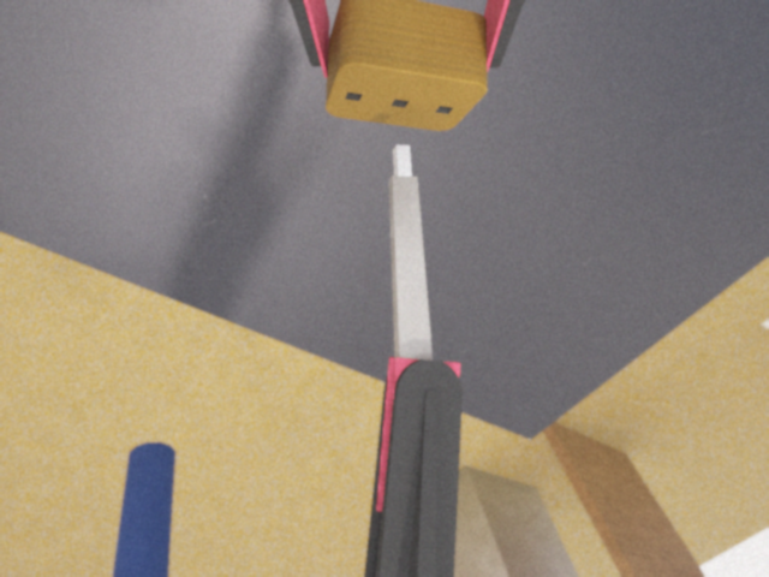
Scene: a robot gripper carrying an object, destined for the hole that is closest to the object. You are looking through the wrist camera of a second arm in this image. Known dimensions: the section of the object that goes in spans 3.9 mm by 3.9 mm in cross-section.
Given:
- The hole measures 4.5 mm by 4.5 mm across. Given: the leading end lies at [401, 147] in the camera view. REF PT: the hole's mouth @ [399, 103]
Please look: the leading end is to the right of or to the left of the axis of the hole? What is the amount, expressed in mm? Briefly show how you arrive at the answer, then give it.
Leading end at [401, 147], hole at [399, 103]
Gap along the axis ≈ 14.5 mm
Pushed straight in, it lands at [401, 101]
Its miss has a component of 1.9 px to the right
Scale that way ≈ 3.33 px/mm
Offset = 1.9 / 3.33 = 0.6 mm
So: right, 0.6 mm

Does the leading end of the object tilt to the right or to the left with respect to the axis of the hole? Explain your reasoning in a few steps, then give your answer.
Leading end at [401, 147]
50 mm back along its center line: [411, 316]
If it were straight, that would be at [398, 316]
The difference has a component of 12.4 px to the right
At about 3.53 px/mm, that's 12.4 / 3.53 = 3.5 mm
Its tail end leans asin(3.5 / 50) = 4° that way, so its leading end points to the left
So: left

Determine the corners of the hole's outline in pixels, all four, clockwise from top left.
[394, 99], [409, 101], [404, 107], [390, 105]

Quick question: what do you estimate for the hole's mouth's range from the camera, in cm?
17.3 cm

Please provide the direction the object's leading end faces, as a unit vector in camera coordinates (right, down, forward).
[-0.05, -0.99, 0.13]
